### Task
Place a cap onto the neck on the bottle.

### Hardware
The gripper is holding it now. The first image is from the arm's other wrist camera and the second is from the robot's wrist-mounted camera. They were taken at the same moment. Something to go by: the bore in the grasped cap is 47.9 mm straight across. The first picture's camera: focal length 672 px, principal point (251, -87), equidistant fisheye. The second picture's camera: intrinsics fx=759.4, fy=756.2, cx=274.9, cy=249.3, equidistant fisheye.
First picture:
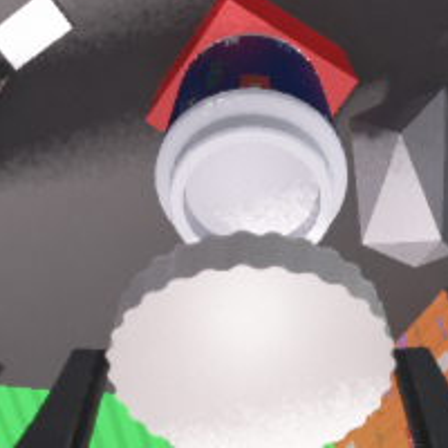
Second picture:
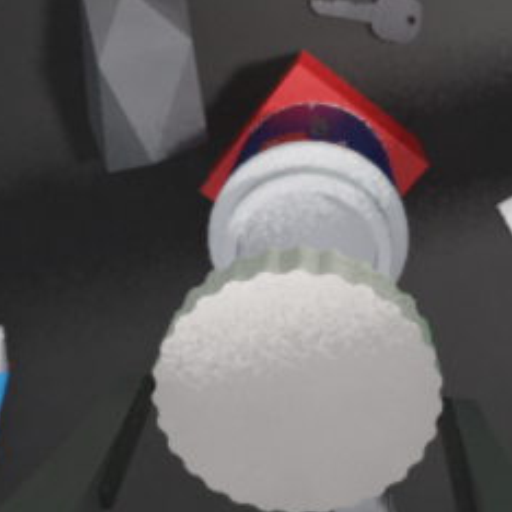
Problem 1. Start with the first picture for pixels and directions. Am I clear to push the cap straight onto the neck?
Yes. It's lined up and straight, so slide it straight on.
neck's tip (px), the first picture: (251, 203)
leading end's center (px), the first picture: (250, 338)
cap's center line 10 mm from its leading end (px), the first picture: (251, 371)
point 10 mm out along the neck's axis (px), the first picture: (251, 222)
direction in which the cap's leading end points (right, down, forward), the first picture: [-0.01, -0.08, 1.00]
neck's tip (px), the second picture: (306, 259)
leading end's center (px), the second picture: (299, 372)
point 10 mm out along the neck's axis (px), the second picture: (305, 274)
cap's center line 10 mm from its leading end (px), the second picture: (296, 399)
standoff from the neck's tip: 57.6 mm
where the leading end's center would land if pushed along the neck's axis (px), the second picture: (307, 261)
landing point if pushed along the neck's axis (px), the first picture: (250, 202)
